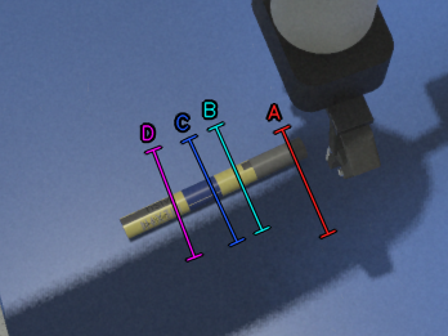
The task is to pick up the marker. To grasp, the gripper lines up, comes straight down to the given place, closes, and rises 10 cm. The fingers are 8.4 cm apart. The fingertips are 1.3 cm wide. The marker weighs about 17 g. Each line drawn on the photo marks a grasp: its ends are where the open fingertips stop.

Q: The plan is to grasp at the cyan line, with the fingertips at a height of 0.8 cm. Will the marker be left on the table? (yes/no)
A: no
